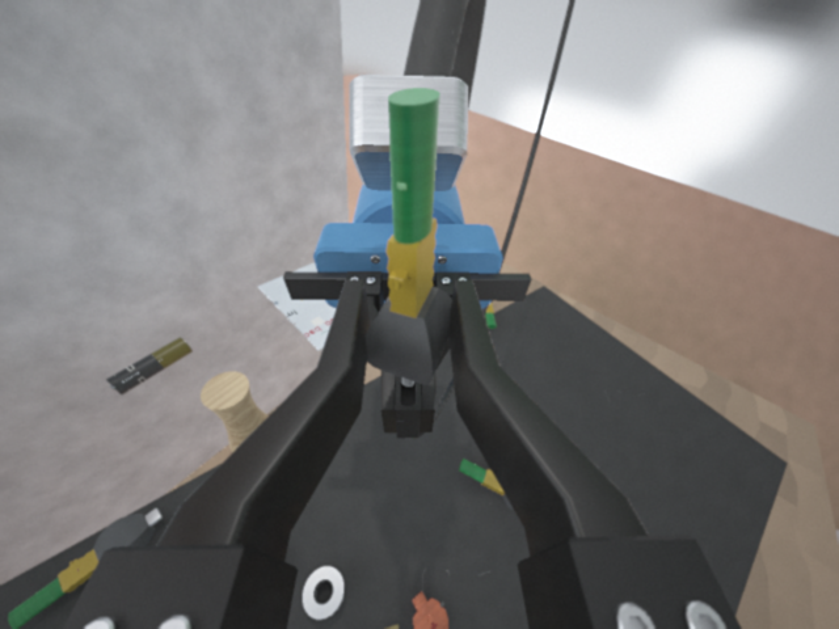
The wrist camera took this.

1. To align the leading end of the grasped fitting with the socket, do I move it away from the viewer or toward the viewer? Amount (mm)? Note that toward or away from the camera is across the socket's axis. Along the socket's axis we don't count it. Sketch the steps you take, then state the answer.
Tip at (411, 375), socket at (408, 390)
Gap along the axis ≈ 7.6 mm
Pushed straight in, it lands at (411, 386)
Its miss has a component of 4.4 px away from the viewer
Scale that way ≈ 2.44 px/mm
Offset = 4.4 / 2.44 = 1.8 mm
So: toward, 1.8 mm
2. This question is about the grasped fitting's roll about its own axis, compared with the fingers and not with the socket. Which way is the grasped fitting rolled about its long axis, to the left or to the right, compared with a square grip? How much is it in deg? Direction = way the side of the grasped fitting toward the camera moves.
left, 21°
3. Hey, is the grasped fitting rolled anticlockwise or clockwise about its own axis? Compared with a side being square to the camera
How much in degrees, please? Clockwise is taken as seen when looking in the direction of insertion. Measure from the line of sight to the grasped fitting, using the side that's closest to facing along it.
clockwise, 21°
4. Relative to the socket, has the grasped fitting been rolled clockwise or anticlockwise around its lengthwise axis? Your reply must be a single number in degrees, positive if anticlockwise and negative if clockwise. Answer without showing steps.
-21
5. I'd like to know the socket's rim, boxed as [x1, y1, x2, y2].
[400, 377, 415, 405]
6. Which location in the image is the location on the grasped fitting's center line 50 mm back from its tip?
(412, 256)
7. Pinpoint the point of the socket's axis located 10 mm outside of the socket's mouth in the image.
(408, 375)
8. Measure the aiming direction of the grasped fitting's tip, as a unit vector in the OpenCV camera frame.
[-0.02, 0.69, 0.72]
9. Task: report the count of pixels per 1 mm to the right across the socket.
2.8
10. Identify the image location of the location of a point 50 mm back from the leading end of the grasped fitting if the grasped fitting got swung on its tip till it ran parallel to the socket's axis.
(412, 256)
